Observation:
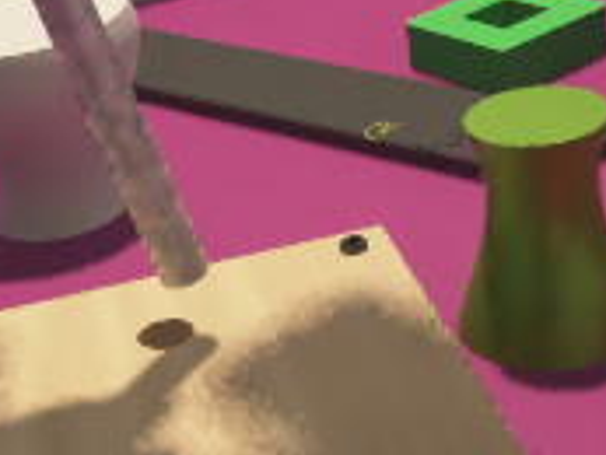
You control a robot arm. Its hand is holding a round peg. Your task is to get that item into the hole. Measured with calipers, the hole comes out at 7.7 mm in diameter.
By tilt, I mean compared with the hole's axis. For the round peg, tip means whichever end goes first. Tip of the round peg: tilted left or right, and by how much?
Right by 12°
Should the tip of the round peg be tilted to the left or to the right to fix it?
The tip should be tilted to the left.
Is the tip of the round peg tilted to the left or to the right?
The tip is tilted to the right.
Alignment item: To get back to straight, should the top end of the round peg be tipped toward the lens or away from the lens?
The top end should be tipped 2° away from the lens.
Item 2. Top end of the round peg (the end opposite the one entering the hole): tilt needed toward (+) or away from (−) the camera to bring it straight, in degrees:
-2°
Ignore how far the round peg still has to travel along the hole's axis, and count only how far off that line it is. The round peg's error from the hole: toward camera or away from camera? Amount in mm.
Toward camera, 2 mm.
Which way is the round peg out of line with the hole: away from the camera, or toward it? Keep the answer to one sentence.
It is out of line toward the camera.
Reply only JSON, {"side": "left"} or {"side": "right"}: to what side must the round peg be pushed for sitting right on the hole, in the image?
{"side": "left"}
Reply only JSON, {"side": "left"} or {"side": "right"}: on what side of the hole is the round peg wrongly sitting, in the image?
{"side": "right"}
